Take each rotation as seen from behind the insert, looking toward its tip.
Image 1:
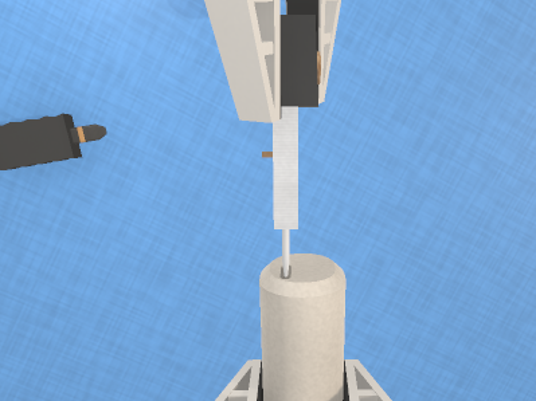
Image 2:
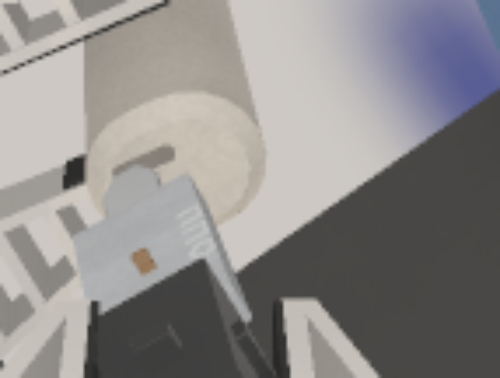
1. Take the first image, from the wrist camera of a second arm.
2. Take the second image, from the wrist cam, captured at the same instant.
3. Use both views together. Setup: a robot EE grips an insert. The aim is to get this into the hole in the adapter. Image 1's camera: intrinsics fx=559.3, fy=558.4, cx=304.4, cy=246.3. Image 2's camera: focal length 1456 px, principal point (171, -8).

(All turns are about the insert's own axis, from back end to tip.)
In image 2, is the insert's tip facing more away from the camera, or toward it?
away
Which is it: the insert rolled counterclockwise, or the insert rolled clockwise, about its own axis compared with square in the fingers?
counterclockwise
